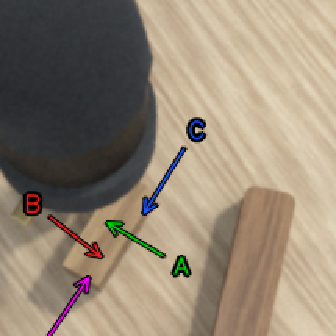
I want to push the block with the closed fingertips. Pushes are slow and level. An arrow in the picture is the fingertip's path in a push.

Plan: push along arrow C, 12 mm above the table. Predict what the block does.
It slides, and turns clockwise by about 10° (seen from above).

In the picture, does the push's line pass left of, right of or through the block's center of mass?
Right of it

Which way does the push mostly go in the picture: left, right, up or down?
down
